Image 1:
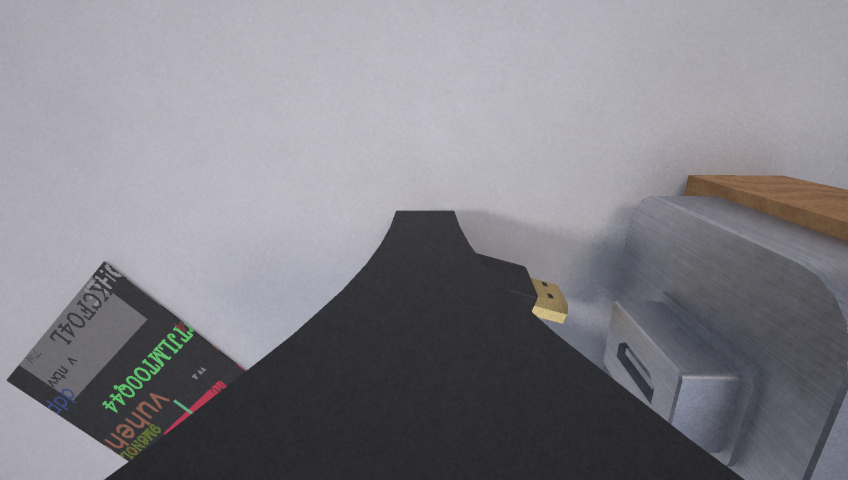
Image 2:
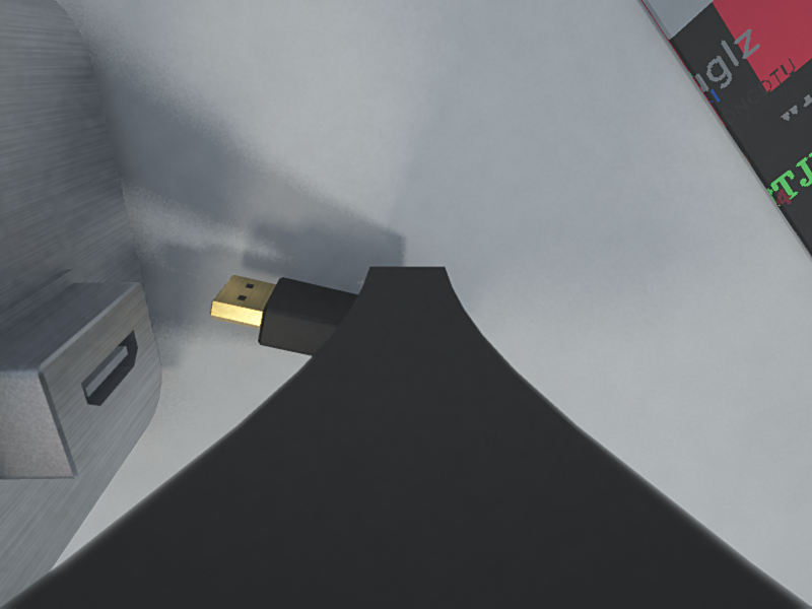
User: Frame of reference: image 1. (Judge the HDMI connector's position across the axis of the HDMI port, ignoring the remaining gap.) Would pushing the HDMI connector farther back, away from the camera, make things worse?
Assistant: Yes
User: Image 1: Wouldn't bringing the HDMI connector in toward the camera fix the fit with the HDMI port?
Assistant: Yes
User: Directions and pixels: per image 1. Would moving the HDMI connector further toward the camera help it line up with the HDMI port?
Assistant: Yes
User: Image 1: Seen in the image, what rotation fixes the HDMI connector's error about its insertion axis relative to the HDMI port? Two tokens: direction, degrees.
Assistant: anticlockwise 3
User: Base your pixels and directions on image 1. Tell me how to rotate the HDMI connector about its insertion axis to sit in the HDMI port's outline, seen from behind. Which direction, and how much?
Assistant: Counterclockwise, 3 degrees
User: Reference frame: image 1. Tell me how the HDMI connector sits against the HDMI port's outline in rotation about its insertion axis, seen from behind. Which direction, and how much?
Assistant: Clockwise, 3 degrees
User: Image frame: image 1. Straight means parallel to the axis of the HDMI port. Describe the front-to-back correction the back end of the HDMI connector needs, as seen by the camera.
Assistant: Leaning away from the camera
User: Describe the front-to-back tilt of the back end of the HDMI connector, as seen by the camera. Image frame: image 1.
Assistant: Leaning toward the camera
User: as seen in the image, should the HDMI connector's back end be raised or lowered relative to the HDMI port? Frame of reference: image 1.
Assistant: it should be lowered.
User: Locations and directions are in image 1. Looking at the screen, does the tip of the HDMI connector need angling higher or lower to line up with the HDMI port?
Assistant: Higher
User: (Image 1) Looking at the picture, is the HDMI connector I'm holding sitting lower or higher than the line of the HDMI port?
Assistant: higher
